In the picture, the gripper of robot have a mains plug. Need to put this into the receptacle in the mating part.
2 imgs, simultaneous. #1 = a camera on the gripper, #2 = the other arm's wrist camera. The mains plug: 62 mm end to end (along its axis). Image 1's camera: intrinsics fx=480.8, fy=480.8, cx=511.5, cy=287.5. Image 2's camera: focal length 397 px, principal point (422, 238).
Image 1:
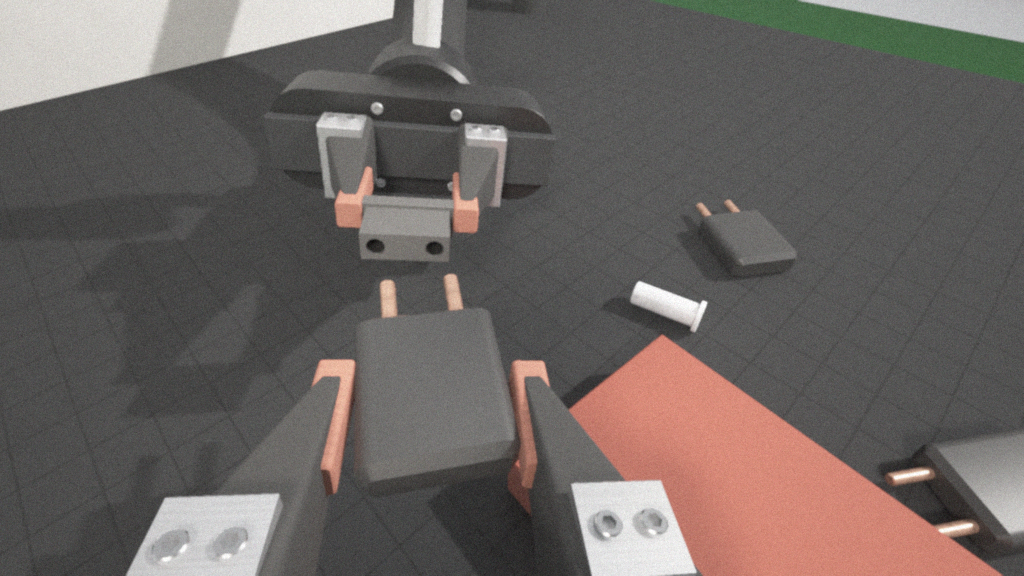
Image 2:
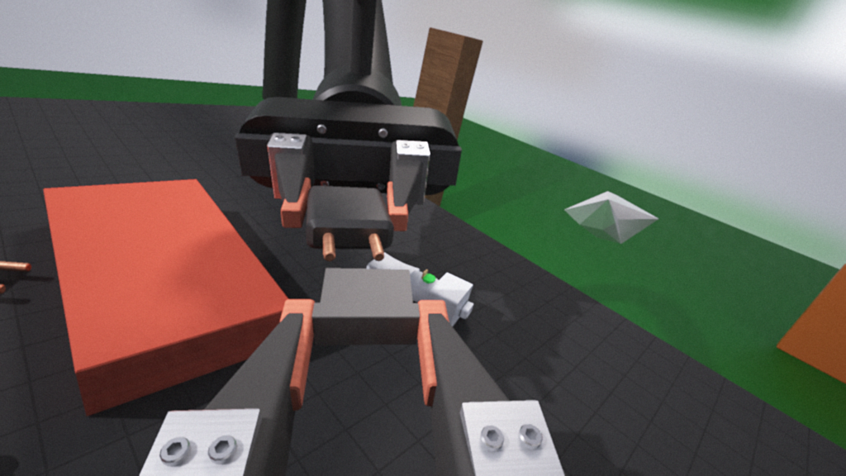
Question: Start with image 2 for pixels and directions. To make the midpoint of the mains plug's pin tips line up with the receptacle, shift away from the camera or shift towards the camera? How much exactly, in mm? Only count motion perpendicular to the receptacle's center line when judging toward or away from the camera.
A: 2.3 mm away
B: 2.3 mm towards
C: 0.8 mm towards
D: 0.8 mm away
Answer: B
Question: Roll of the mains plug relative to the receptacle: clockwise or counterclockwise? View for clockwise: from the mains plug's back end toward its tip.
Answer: Counterclockwise
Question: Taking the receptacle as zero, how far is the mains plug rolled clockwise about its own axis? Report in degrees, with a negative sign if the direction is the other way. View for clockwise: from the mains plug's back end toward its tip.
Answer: -4
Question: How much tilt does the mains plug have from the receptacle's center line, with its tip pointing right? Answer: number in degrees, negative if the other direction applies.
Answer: +7
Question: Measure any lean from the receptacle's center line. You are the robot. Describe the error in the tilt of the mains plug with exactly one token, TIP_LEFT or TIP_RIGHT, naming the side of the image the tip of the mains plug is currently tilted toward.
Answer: TIP_RIGHT
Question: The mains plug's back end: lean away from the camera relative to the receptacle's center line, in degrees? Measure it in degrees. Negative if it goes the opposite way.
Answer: +9
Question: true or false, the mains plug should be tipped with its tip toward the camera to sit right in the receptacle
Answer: false
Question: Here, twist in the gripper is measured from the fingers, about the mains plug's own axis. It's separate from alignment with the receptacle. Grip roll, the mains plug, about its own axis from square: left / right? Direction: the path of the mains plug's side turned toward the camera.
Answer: Right
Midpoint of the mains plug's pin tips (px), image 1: (419, 281)
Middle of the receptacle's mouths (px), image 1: (405, 247)
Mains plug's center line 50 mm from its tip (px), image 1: (437, 428)
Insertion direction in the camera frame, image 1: [-0.11, -0.60, 0.79]
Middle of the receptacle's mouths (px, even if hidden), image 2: (367, 279)
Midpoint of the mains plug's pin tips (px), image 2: (354, 257)
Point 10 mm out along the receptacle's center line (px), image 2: (368, 261)
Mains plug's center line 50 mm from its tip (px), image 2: (346, 207)
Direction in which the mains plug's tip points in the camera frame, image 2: [0.23, 0.45, -0.86]
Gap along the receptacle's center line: 15.2 mm
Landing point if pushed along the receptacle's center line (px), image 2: (353, 283)
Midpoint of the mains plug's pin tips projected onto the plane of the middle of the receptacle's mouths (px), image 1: (421, 254)
